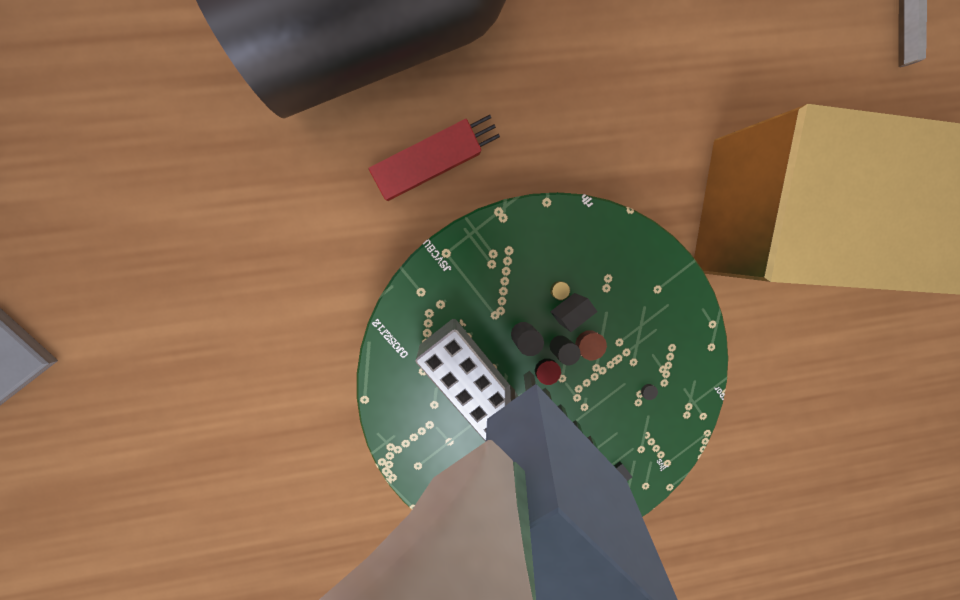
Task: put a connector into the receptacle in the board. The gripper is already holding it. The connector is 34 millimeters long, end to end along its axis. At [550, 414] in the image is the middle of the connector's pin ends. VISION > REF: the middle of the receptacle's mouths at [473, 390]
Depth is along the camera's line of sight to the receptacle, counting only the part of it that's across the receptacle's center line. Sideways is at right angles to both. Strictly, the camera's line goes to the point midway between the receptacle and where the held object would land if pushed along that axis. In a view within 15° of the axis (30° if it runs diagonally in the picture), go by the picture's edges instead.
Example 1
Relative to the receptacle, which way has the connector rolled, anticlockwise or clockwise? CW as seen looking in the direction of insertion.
anticlockwise

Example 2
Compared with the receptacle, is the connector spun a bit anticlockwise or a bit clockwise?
anticlockwise

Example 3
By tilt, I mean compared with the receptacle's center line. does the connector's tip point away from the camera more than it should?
no

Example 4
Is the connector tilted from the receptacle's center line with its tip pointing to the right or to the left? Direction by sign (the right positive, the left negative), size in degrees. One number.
11

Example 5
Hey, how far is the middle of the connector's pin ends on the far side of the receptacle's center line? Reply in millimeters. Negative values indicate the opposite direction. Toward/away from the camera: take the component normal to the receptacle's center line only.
10

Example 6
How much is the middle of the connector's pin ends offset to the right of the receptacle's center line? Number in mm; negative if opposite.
13

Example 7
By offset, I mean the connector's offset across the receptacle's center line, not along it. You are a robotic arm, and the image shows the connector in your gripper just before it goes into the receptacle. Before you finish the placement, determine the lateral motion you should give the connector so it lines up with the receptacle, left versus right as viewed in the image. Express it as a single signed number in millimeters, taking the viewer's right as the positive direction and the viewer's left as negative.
-13 mm

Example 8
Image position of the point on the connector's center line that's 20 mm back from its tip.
[568, 497]

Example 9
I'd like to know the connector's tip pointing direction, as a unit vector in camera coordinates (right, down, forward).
[0.06, -0.32, 0.95]

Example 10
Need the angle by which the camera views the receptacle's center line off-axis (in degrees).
25°

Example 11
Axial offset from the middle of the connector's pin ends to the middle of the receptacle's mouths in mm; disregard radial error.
4 mm

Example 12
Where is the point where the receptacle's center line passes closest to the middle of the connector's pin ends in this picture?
[474, 399]

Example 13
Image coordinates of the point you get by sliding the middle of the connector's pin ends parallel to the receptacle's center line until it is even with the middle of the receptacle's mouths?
[544, 405]

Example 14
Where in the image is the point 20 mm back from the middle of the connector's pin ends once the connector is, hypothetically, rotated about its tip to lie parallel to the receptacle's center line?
[589, 480]
